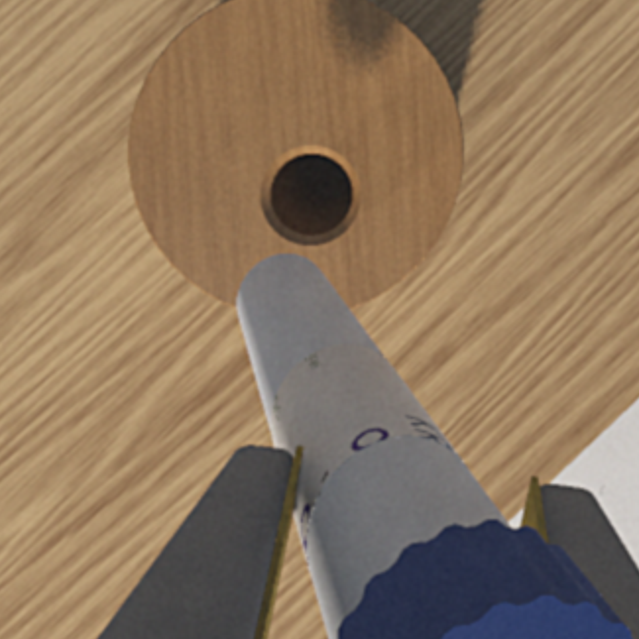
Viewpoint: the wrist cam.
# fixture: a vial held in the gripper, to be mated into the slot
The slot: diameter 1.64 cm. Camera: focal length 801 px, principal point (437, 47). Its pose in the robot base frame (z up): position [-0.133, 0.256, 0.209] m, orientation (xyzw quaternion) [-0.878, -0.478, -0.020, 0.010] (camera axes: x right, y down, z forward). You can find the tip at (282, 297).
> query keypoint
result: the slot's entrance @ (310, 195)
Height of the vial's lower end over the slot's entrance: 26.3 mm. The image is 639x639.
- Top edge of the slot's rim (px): (310, 154)
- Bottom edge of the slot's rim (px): (310, 237)
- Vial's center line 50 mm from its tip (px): (347, 429)
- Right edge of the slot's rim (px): (352, 195)
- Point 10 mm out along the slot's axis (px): (304, 205)
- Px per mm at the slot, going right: 5.1
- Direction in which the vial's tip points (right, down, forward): [-0.32, 0.02, 0.95]
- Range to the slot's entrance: 16.1 cm
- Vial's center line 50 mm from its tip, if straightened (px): (208, 452)
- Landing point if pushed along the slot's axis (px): (302, 255)

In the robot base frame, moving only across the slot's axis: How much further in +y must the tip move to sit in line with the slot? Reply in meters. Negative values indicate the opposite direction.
+0.0077

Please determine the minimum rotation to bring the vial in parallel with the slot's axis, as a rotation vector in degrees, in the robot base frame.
[14, -8, 0]

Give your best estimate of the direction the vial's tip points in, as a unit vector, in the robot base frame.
[-0.13, -0.24, -0.96]

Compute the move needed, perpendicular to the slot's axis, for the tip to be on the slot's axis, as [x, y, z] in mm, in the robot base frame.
[-8.9, 7.7, 0.0]

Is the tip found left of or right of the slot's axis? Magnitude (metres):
Left, 0.0016 m

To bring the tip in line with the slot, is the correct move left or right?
Right

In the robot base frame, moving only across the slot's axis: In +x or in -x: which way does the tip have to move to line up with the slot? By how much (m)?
-x, 0.0089 m

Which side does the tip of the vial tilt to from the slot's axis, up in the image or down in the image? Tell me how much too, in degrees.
Down, 1.3°

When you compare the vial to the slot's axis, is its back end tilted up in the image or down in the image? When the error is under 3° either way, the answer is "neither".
neither

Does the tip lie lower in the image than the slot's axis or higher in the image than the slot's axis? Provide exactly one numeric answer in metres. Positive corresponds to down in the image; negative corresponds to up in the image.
+0.0116

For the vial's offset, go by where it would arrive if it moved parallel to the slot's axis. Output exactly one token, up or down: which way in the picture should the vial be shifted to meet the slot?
up

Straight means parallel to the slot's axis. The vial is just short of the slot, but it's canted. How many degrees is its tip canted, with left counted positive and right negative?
+15.9°
